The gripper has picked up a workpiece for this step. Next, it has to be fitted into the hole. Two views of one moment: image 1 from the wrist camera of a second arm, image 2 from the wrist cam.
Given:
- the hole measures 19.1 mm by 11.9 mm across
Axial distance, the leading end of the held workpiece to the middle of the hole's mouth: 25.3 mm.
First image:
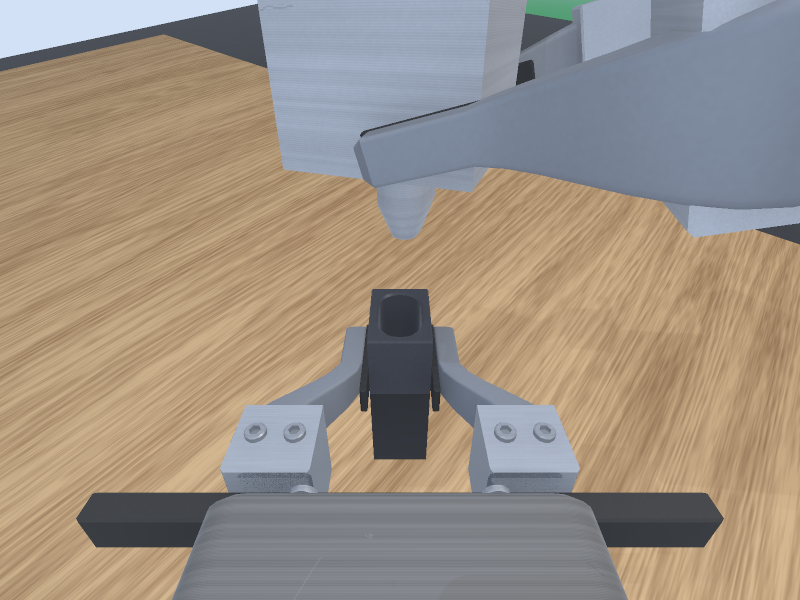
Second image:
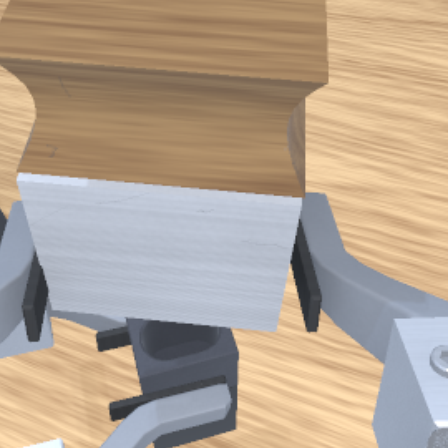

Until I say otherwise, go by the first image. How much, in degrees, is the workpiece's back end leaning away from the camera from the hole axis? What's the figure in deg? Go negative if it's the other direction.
3
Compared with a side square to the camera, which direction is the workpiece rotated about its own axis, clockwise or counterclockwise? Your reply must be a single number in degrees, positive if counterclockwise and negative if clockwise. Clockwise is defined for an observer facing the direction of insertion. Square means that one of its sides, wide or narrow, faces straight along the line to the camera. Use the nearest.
-20
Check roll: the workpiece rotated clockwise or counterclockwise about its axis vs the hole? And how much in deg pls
Clockwise, 21°
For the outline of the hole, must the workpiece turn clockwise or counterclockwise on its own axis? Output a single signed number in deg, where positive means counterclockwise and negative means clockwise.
21
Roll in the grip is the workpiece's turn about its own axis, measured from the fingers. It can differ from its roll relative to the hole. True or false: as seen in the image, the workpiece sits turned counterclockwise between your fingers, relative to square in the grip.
False
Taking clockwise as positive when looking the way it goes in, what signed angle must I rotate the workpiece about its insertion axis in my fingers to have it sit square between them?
-8°
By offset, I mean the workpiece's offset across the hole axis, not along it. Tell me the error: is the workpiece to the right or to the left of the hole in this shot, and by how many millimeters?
To the right, 2 millimeters
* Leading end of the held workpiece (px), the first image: (407, 231)
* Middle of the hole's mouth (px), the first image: (400, 313)
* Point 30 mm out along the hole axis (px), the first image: (400, 213)
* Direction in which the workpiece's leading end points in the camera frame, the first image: [0.00, 0.83, 0.55]
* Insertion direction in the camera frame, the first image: [0.00, 0.81, 0.59]
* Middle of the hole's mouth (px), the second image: (180, 332)
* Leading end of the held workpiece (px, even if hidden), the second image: (177, 284)
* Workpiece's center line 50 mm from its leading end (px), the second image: (174, 120)
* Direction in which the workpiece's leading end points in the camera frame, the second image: [-0.02, 0.67, 0.74]
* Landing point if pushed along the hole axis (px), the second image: (182, 338)
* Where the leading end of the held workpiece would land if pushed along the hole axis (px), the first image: (406, 312)
